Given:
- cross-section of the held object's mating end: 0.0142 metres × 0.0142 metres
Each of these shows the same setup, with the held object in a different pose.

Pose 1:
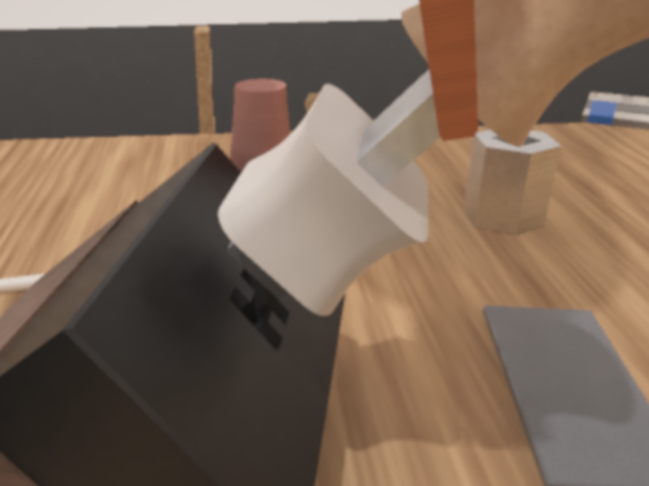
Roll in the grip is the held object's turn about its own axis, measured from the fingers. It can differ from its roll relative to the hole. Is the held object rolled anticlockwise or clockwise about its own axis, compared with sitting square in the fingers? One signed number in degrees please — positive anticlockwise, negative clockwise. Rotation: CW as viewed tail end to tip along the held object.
0
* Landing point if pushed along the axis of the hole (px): (239, 272)
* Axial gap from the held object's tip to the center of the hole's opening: 6 mm

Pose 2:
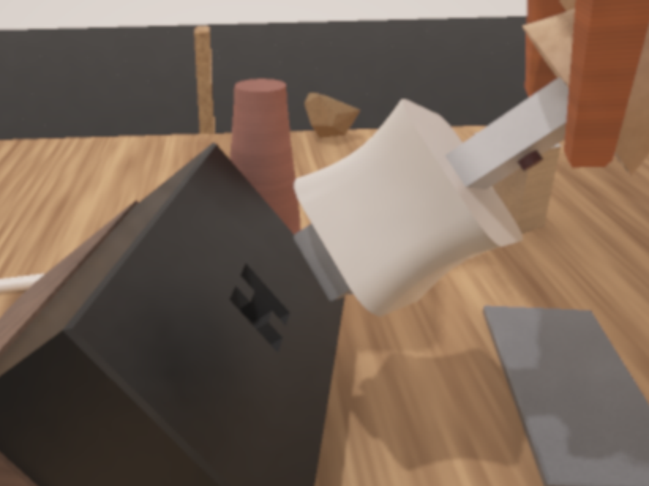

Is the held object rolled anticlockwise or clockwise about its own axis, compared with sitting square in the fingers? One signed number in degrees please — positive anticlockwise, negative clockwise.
-29
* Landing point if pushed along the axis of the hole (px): (261, 306)
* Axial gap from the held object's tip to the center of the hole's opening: 17 mm

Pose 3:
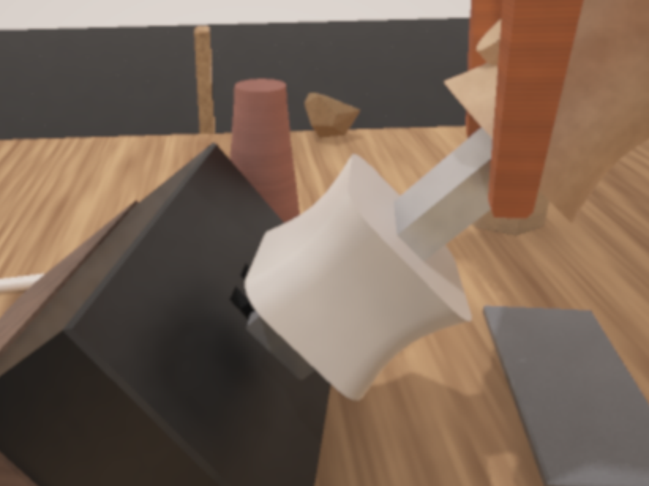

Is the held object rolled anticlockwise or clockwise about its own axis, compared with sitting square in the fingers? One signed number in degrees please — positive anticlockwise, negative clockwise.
0
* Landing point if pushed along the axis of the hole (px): (256, 347)
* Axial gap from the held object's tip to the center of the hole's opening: 5 mm

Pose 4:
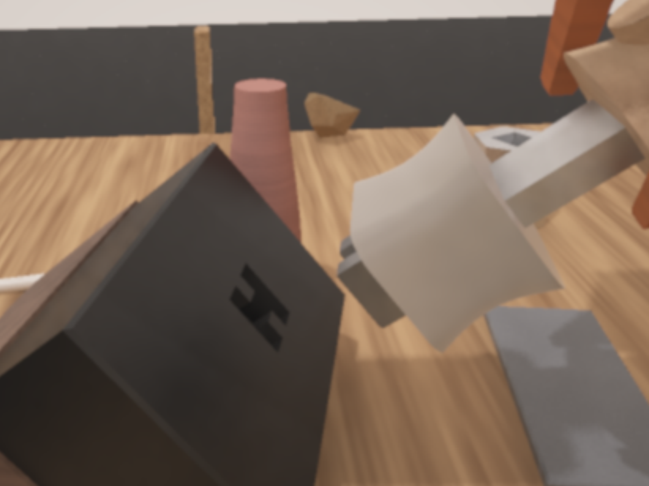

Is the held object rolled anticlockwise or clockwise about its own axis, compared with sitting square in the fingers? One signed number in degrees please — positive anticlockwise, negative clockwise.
-22
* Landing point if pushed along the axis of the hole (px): (282, 329)
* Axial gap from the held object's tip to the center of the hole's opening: 20 mm

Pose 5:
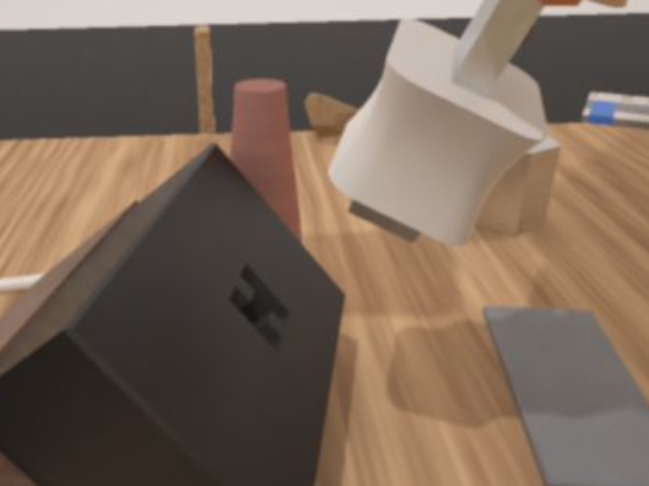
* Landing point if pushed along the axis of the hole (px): (273, 281)
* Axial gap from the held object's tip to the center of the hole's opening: 30 mm

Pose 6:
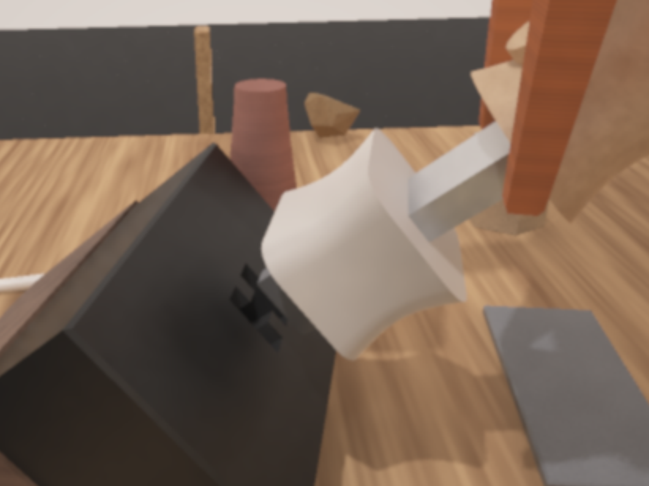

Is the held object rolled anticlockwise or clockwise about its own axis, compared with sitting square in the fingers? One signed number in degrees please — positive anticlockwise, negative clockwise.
0
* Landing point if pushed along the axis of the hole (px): (261, 306)
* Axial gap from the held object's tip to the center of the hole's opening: 6 mm
